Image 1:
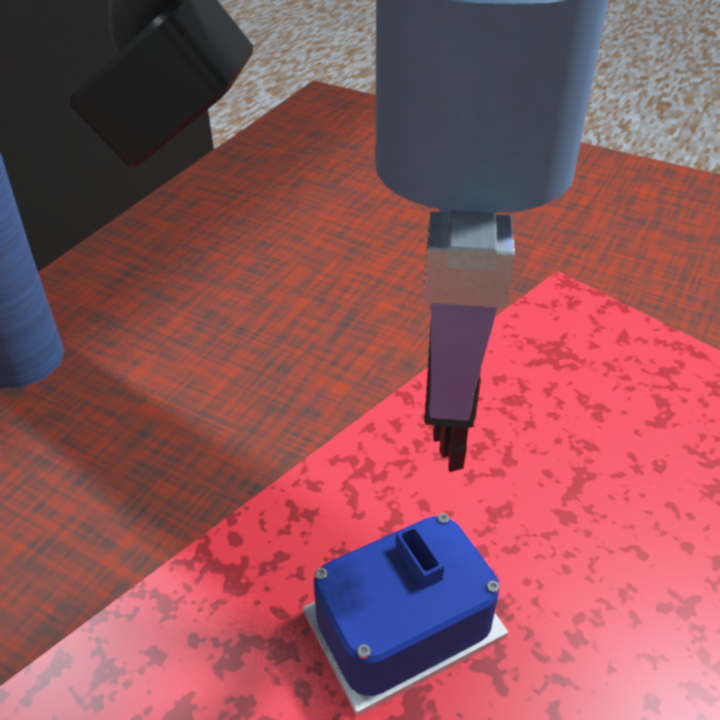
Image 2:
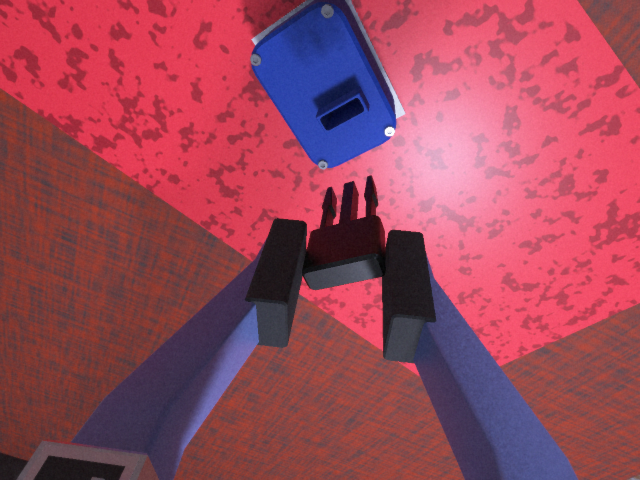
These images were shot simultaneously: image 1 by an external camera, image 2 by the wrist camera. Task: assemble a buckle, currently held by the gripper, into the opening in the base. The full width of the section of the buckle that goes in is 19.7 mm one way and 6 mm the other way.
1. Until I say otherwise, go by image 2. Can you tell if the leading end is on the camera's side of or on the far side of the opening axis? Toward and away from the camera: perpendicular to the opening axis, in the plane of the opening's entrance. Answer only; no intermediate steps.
far side
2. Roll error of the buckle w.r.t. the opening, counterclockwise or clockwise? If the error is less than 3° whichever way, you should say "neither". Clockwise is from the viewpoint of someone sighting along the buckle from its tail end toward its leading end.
clockwise
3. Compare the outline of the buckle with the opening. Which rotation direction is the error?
Clockwise
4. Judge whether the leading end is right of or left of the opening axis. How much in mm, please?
8.5 mm right
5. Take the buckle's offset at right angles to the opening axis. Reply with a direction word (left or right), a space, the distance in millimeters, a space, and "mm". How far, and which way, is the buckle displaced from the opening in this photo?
right 8.5 mm
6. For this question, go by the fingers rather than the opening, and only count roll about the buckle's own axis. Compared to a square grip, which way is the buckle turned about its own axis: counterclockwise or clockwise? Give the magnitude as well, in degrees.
24° counterclockwise
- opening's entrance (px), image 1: [419, 549]
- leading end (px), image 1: [447, 453]
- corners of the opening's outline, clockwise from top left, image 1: [399, 534], [414, 527], [440, 565], [424, 572]
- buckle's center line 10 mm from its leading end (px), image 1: [449, 436]
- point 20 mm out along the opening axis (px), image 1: [421, 521]
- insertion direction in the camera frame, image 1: [0.01, 0.73, 0.68]
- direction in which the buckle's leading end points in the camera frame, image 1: [0.01, 0.73, 0.68]
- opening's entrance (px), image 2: [341, 114]
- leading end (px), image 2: [351, 188]
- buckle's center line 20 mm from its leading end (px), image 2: [348, 217]
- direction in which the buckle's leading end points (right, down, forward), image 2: [0.11, -0.60, 0.79]
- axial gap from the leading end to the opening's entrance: 54.1 mm
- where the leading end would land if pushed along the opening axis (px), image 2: [357, 132]
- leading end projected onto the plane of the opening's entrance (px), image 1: [439, 535]
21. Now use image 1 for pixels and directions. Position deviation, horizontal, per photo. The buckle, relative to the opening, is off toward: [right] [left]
Right
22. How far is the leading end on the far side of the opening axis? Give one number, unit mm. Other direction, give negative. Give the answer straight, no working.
8.3
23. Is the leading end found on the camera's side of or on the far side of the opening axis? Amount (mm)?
8.3 mm to the far side
